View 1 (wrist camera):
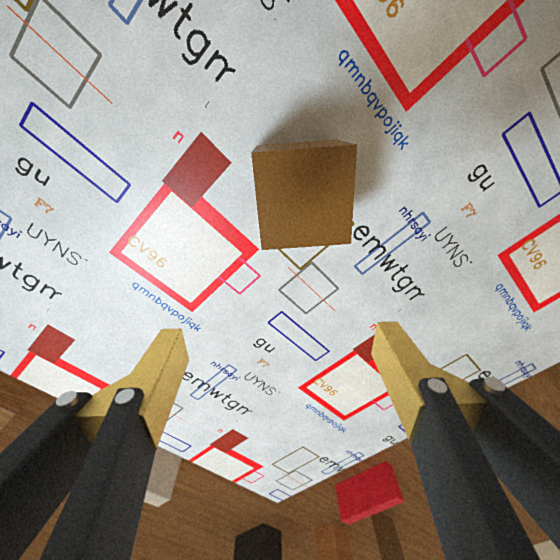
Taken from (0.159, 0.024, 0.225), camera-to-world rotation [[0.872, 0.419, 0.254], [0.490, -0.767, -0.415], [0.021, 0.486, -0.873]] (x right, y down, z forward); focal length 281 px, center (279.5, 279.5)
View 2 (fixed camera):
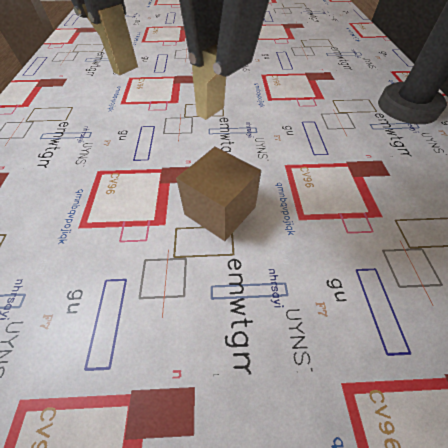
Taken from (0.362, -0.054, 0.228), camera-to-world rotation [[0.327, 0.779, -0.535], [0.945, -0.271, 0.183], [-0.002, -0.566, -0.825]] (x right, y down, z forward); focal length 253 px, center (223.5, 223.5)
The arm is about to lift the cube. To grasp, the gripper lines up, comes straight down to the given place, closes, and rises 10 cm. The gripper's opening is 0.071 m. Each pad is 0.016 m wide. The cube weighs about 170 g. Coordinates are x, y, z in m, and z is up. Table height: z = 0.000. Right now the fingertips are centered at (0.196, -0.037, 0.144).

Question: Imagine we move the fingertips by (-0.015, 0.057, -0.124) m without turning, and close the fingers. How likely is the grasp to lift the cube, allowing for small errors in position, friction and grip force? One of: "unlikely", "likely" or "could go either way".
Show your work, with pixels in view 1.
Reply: Open fingertips: (245, 150) and (352, 147)
Their height above the table: 0.020 m
Way in: clear.
The fingers overlap it by 0.037 m from their tips.
Width at the pads: 0.058 m
Once gripped, the pads press on it head-on.
Weight: about 170 g
Center of mass: (301, 191), 0.027 m horizontally from the middle of where it's gripped
The pads can hold that.
Answer: likely
